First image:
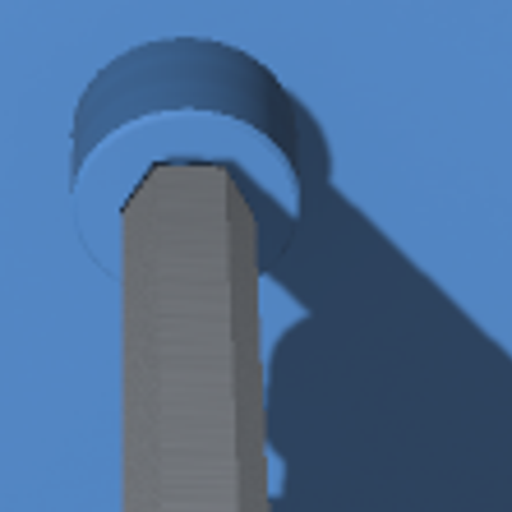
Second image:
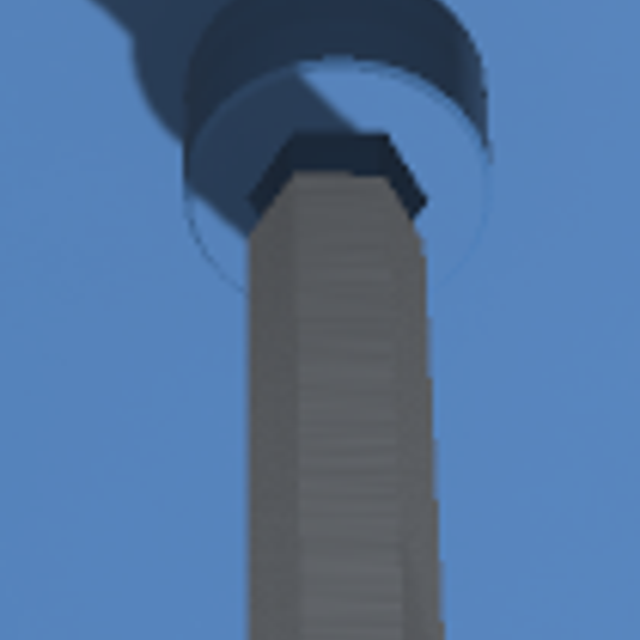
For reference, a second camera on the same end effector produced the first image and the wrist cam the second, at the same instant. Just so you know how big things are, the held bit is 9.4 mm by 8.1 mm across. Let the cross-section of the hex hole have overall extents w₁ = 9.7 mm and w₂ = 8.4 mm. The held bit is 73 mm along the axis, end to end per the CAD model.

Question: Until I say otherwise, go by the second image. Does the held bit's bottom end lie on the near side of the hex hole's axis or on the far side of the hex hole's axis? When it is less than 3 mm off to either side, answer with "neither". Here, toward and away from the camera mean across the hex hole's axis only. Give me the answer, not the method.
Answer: neither
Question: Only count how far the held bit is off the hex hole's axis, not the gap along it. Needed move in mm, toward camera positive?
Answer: 1 mm
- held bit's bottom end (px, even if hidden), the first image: (188, 209)
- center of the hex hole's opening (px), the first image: (186, 211)
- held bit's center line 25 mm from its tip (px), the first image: (194, 455)
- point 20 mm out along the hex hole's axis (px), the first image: (191, 403)
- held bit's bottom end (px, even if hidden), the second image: (336, 233)
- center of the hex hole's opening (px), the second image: (338, 199)
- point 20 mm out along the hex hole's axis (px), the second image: (344, 453)
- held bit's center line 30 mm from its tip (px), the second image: (346, 631)
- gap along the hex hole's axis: 1 mm
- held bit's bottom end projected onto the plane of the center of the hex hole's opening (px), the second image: (335, 218)
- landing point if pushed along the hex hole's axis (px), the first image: (188, 198)
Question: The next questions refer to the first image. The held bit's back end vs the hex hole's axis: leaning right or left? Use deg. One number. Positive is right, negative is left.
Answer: 0
